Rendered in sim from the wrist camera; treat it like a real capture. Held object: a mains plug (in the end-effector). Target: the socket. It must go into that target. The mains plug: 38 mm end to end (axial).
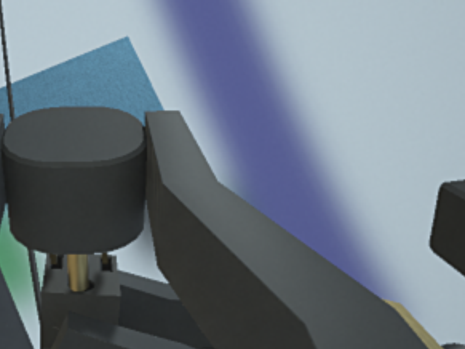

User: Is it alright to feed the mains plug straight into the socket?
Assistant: Not yet. Tilt the mains plug's back end 4 degrees right and 11 degrees away from the camera, pivoting on its tip. Shift the mains plug 1 mm right and 3 mm away from the camera. Then guide it straight in.
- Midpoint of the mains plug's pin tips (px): [79, 270]
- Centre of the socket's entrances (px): [81, 272]
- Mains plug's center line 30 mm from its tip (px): [74, 163]
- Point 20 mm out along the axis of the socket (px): [85, 199]
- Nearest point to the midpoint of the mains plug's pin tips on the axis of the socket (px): [81, 265]
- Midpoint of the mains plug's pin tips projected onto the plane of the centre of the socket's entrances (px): [78, 277]
